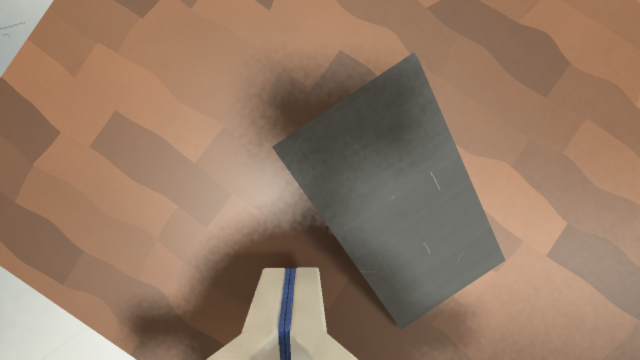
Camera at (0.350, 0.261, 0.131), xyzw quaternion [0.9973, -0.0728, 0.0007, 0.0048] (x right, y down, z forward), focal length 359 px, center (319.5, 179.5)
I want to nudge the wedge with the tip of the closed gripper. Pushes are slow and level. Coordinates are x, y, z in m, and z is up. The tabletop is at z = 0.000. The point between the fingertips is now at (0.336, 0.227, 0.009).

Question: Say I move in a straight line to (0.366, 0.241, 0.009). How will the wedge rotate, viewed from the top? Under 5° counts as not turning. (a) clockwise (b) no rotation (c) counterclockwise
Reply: c

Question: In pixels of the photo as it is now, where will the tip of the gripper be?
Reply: (374, 229)

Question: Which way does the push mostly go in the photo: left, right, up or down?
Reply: right

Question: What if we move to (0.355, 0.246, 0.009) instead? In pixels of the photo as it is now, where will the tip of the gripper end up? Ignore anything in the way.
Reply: (339, 220)

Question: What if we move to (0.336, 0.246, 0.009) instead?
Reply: (283, 227)
